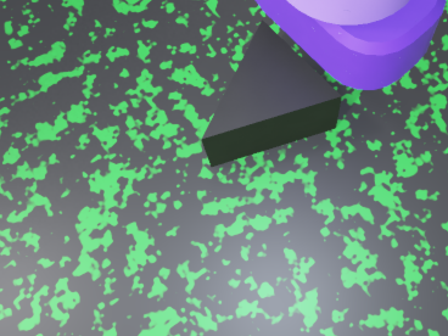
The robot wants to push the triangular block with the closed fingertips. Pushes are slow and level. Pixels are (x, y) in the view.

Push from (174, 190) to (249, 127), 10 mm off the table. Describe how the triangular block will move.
It slides along with almost no turn.
